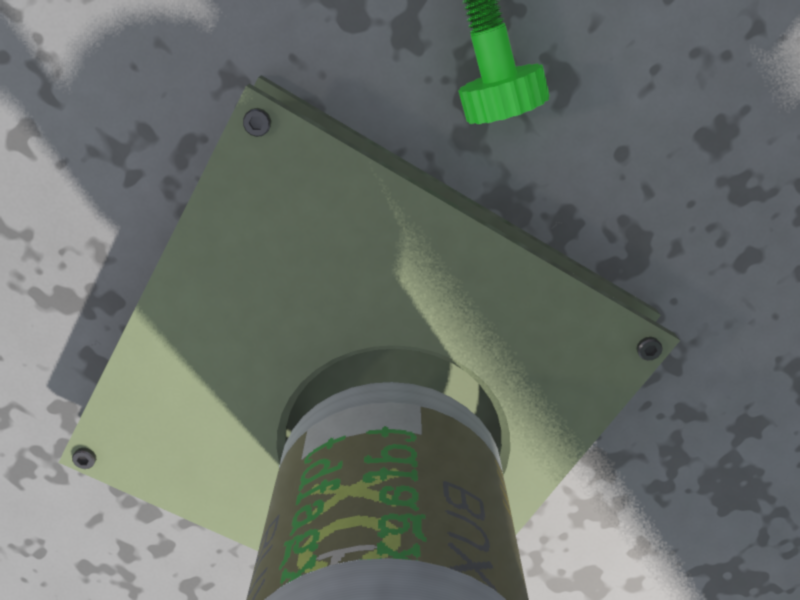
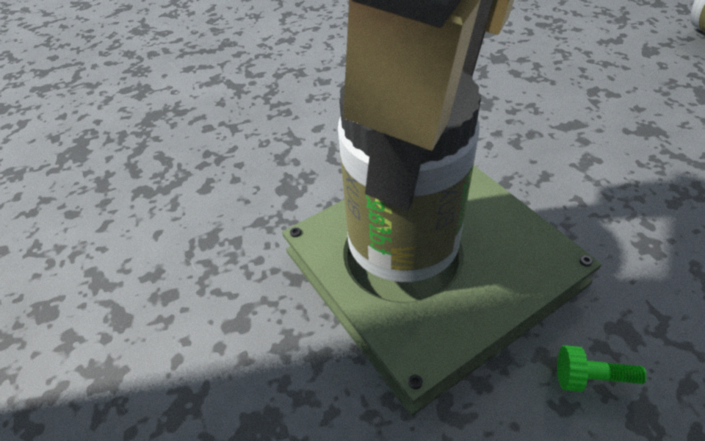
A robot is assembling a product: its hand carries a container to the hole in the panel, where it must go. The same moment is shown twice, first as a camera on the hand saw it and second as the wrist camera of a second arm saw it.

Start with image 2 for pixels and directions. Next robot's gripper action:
It's lined up and straight, so guide it straight in.
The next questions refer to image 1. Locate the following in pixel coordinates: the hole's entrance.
(393, 449)
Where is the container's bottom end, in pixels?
(390, 473)
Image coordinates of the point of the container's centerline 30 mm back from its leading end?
(389, 561)
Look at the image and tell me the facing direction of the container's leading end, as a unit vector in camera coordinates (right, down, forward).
[0.00, -0.40, 0.92]
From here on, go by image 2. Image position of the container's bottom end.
(403, 238)
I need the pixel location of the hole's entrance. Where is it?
(402, 251)
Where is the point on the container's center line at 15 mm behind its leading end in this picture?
(404, 218)
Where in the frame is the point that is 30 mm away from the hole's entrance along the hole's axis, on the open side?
(404, 212)
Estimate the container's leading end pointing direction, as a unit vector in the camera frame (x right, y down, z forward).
[0.05, 0.66, 0.75]
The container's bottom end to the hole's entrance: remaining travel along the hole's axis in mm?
9.8 mm
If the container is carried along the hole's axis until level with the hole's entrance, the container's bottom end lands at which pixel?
(402, 250)
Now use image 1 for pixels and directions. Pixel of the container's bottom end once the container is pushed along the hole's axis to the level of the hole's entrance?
(391, 449)
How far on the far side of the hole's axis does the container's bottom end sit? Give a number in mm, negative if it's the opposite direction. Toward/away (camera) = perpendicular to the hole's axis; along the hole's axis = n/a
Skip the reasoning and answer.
0.3
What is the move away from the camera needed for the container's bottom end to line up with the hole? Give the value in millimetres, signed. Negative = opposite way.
-0.3
